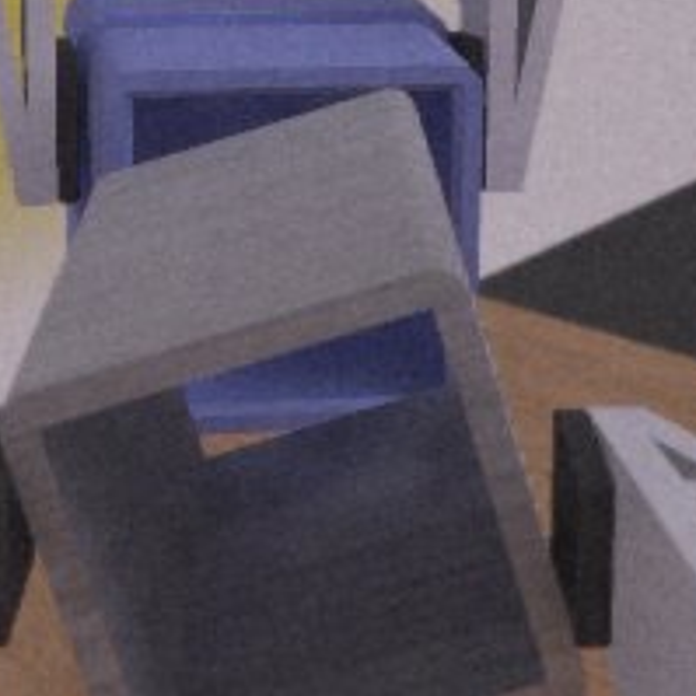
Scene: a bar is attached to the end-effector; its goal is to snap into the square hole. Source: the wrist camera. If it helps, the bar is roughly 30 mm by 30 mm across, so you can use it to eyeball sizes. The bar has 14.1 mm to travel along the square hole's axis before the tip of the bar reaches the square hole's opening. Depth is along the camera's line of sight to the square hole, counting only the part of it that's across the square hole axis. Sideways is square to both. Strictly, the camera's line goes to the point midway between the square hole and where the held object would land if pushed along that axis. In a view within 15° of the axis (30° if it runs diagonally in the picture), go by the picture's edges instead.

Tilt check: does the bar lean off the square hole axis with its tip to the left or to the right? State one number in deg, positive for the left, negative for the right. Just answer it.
-6

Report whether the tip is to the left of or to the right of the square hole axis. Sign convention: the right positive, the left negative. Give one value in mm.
-1.4

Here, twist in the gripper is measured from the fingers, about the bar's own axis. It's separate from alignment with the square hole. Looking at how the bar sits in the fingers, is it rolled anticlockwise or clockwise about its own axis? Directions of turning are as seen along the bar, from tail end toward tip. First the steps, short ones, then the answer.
Across its tip, its midline runs from (137, 337) to (456, 239)
Square in the fingers, that would run from (129, 287) to (463, 289)
So it's rolled about 18° anticlockwise
Final answer: anticlockwise

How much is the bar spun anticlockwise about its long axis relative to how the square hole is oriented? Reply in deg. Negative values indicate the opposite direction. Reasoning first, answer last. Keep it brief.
Across its tip, its midline runs from (137, 337) to (456, 239)
Matched to the square hole, that would run from (129, 287) to (463, 289)
So it's rolled about 18° anticlockwise
Final answer: 18

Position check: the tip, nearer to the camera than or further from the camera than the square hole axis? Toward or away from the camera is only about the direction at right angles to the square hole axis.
nearer

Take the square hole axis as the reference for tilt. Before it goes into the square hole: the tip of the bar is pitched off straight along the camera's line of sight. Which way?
Away from the lens

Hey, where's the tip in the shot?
(296, 288)

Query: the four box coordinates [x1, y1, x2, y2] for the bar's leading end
[85, 81, 503, 489]

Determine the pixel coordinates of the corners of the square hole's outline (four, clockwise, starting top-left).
(134, 100), (455, 92), (447, 397), (135, 411)

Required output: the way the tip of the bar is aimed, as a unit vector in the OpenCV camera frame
[-0.02, -0.17, 0.98]

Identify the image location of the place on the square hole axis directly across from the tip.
(318, 296)

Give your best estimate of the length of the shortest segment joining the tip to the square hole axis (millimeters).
2.1 mm

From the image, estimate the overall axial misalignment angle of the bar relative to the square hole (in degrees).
9 deg
